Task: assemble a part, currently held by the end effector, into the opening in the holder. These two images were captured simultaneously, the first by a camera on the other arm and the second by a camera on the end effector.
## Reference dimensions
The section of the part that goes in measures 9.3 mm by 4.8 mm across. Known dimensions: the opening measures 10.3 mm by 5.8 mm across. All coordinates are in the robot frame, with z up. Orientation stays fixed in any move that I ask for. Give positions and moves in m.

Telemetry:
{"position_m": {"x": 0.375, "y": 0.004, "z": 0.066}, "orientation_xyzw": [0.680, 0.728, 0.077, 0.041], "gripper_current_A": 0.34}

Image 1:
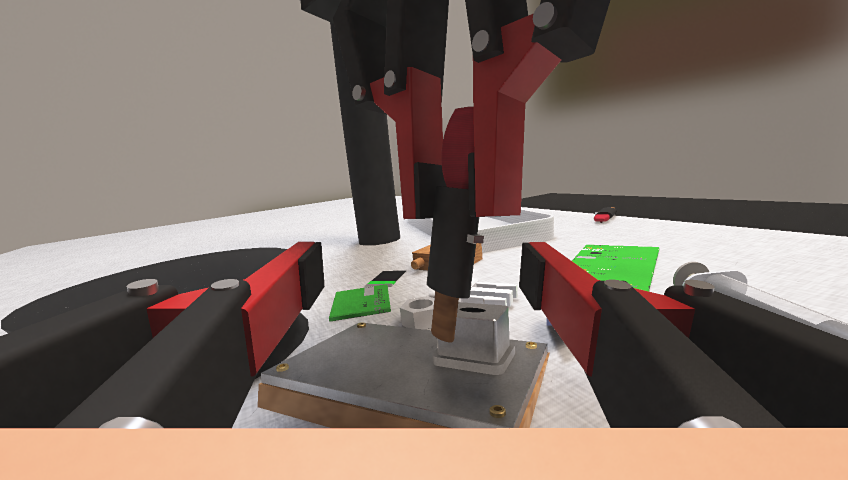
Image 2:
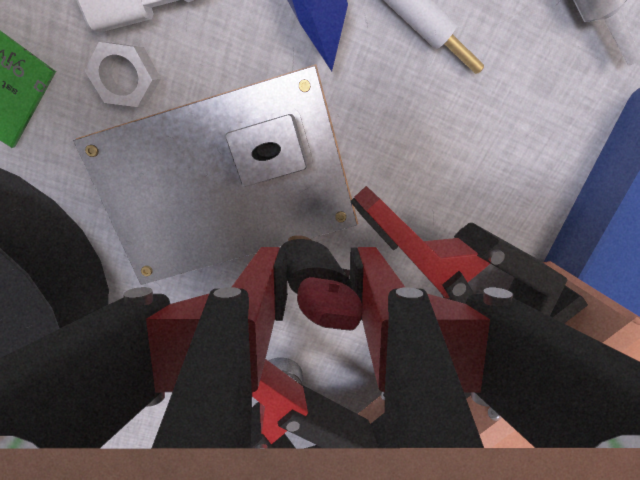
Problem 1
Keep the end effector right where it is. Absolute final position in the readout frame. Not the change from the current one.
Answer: {"x": 0.375, "y": 0.004, "z": 0.066}
